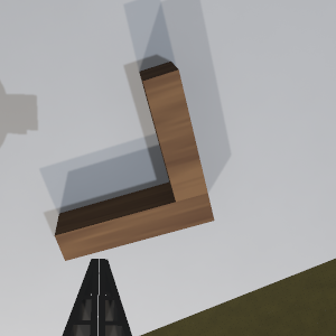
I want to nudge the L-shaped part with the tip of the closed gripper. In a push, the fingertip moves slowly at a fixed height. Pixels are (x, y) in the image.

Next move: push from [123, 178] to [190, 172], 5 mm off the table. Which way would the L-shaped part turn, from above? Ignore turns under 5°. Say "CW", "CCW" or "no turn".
no turn
